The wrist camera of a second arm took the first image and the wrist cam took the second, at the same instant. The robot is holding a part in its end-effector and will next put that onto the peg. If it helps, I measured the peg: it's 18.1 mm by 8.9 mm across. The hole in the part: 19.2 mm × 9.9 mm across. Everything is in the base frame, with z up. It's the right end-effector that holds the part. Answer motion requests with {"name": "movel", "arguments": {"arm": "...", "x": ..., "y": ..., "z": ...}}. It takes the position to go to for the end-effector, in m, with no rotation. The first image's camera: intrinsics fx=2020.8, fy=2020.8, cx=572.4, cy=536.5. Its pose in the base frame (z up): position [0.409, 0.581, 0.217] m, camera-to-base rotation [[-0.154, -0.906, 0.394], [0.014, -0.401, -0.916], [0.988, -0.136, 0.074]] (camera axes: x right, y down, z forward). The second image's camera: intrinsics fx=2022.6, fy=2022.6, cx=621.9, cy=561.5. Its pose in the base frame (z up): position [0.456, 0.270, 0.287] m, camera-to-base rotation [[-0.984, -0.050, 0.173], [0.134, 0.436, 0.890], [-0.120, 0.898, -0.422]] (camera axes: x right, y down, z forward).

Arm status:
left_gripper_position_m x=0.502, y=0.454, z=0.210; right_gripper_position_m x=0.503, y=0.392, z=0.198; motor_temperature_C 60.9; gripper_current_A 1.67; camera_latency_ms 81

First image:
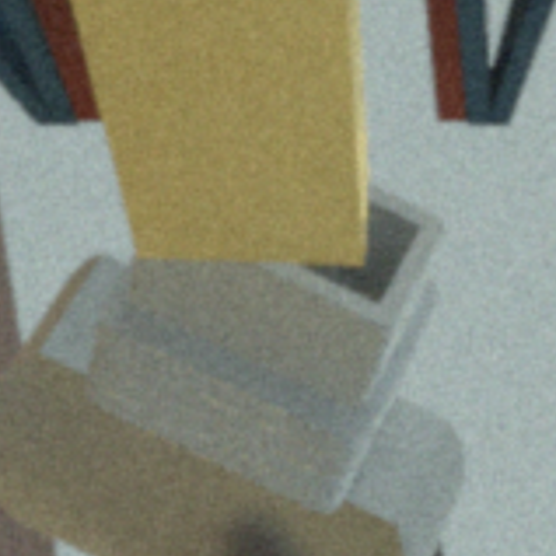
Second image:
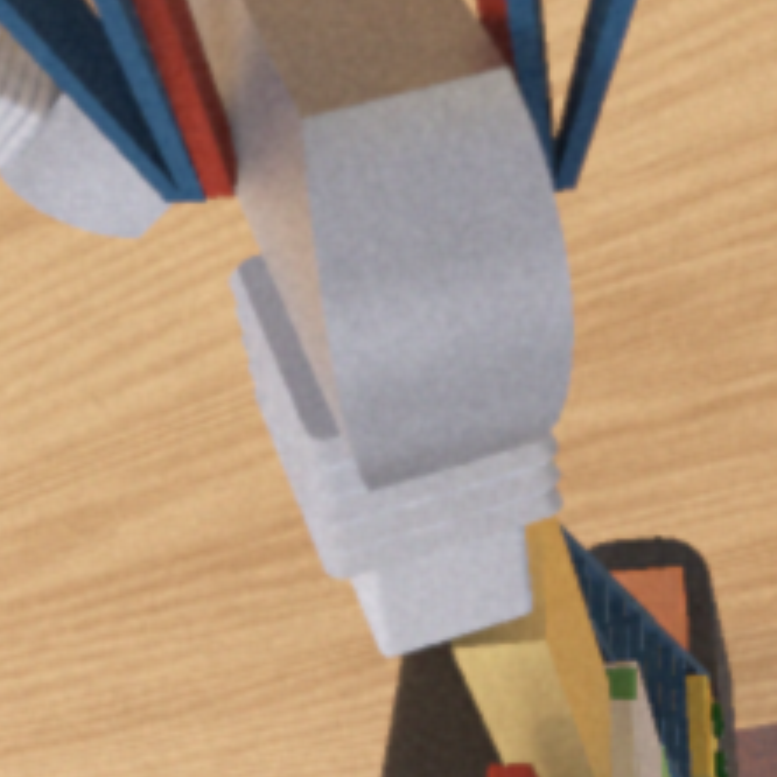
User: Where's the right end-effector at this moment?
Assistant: x=0.503, y=0.392, z=0.198
